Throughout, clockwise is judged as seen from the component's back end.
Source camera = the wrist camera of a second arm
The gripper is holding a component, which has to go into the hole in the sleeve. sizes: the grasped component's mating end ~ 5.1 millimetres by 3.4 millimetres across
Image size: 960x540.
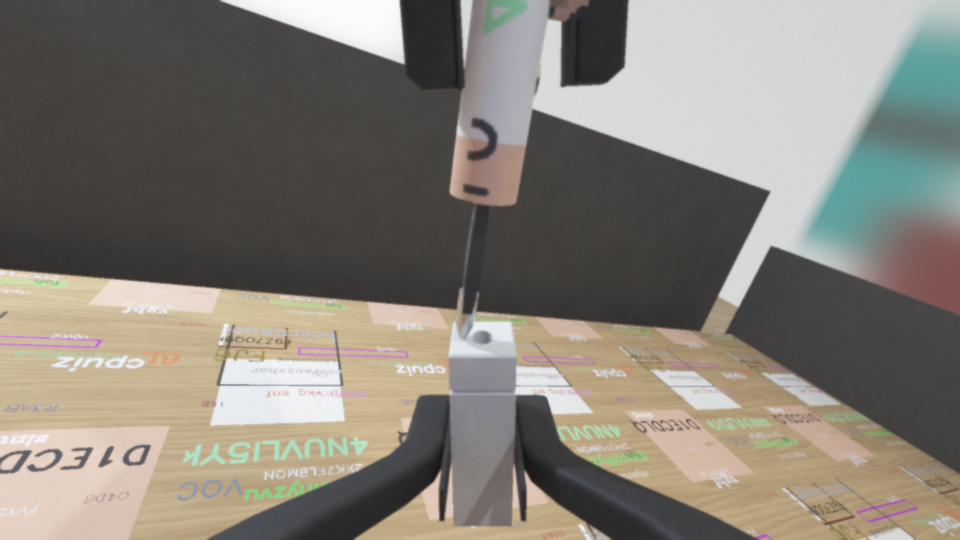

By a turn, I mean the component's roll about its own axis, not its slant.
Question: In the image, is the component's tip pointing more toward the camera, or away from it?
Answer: Away
